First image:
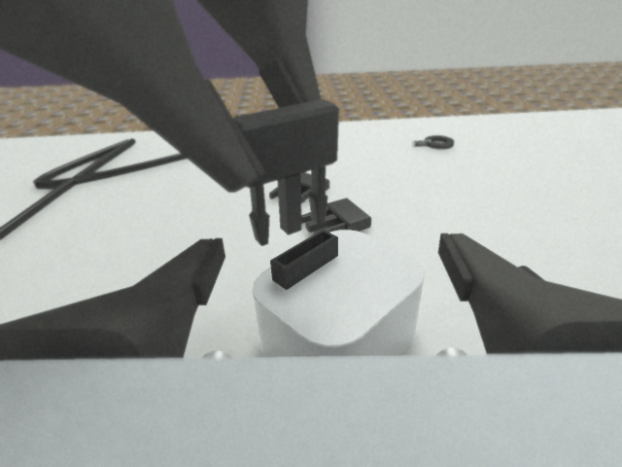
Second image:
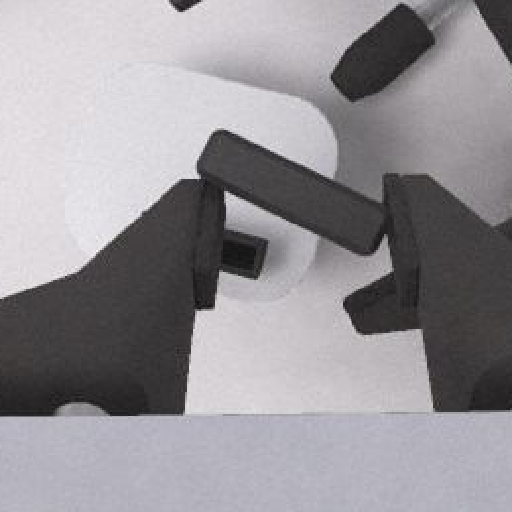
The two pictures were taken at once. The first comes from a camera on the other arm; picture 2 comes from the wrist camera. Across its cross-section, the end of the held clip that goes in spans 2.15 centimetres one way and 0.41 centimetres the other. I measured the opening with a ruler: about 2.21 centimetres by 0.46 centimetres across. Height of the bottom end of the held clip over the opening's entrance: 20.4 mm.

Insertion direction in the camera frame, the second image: [0.03, 0.06, 1.00]
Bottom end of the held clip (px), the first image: (291, 230)
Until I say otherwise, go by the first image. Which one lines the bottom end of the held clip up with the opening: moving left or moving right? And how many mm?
4 mm right
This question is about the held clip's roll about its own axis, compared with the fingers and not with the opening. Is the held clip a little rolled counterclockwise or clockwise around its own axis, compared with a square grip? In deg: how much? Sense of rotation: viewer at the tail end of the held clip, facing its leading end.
27° clockwise
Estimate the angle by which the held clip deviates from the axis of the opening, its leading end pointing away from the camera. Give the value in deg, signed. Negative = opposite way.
1
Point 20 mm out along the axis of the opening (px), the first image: (302, 194)
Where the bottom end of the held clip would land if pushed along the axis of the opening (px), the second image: (296, 202)
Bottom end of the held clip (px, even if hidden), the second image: (294, 202)
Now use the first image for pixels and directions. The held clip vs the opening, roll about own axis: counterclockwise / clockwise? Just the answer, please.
Clockwise
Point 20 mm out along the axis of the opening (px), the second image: (183, 250)
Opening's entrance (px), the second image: (199, 244)
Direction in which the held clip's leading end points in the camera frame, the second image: [0.03, 0.09, 1.00]
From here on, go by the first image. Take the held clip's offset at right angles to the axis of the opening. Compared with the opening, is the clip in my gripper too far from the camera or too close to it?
It's too close to the camera.
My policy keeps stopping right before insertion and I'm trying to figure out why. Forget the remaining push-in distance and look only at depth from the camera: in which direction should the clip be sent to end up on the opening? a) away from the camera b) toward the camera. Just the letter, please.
a
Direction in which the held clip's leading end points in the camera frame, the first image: [-0.01, 0.82, 0.57]
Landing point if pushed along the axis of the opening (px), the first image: (295, 288)
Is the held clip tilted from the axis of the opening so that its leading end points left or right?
Left
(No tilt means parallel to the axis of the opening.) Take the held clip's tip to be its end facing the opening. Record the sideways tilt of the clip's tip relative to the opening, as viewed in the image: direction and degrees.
Left, 2°
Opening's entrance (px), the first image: (305, 247)
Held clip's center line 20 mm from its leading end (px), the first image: (288, 160)
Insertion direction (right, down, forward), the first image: [0.02, 0.83, 0.55]
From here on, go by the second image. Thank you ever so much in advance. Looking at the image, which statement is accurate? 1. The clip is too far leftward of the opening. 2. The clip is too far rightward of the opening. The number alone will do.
2
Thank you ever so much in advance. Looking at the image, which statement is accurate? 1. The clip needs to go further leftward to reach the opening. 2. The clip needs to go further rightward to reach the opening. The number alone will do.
1
